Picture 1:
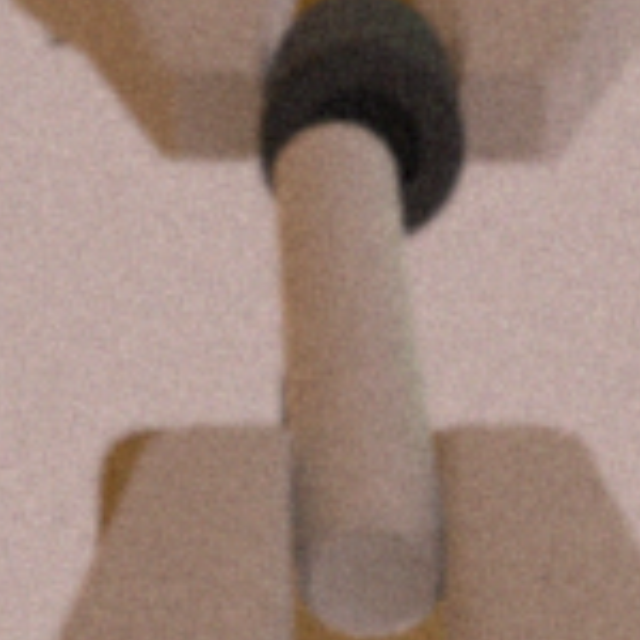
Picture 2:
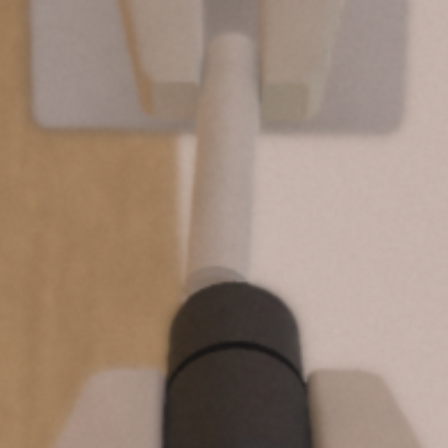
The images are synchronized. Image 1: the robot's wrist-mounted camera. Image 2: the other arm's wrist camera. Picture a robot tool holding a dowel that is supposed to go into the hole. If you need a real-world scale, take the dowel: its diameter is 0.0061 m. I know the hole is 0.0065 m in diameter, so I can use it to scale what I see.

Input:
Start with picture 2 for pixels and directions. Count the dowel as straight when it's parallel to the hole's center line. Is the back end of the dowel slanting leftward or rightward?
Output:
It slants rightward.
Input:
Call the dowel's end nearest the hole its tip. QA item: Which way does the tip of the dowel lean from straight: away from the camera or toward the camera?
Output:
The tip leans 15.2° away from the camera.
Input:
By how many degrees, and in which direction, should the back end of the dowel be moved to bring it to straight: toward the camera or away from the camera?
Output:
15.2°, away from the camera
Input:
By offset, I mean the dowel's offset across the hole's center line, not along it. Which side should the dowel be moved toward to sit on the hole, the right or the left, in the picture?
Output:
right
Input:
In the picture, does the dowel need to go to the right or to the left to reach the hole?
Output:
It needs to go to the right.
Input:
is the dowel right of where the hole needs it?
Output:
no
